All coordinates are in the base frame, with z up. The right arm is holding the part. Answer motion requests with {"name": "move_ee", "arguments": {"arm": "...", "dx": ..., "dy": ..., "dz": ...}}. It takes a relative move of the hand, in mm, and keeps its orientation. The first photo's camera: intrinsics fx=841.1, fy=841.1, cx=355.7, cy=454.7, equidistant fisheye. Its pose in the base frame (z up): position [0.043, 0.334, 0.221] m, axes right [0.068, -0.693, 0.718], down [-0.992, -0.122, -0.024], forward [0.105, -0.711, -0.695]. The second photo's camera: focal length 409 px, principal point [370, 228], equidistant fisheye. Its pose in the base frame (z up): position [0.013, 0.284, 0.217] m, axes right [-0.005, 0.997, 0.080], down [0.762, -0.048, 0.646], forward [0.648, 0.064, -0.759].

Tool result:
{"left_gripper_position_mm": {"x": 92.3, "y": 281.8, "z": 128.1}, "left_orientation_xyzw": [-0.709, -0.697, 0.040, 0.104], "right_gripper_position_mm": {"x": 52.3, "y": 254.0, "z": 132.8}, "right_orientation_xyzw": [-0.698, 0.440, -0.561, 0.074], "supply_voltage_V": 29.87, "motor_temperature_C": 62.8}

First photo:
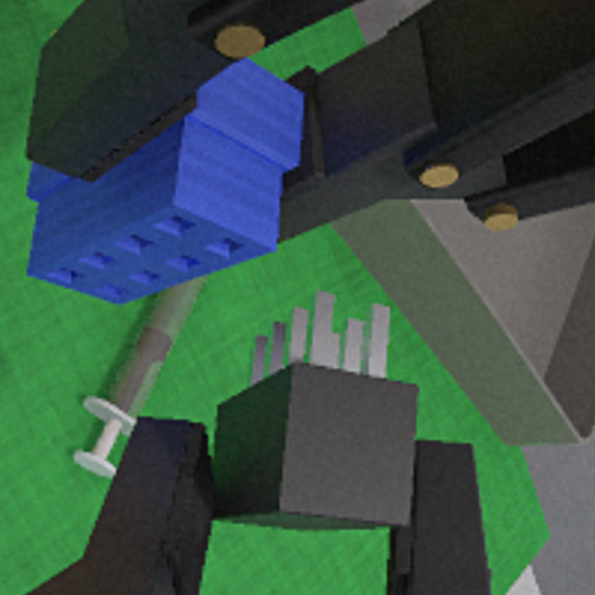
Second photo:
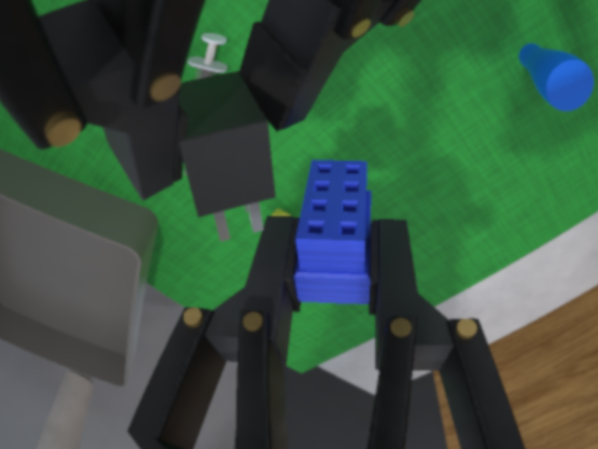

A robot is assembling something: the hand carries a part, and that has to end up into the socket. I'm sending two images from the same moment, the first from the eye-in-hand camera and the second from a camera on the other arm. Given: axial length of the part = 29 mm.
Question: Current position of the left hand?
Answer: {"x": 92.3, "y": 281.8, "z": 128.1}
